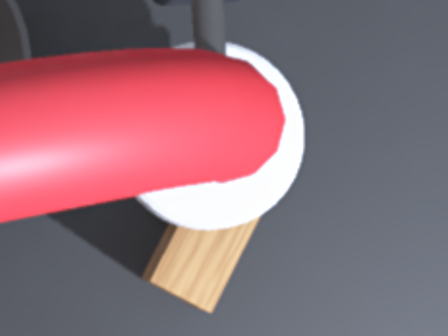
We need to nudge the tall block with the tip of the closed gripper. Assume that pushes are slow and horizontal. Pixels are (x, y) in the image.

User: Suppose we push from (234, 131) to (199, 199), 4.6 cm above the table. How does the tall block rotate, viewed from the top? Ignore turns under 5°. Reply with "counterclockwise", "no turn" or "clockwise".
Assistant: counterclockwise
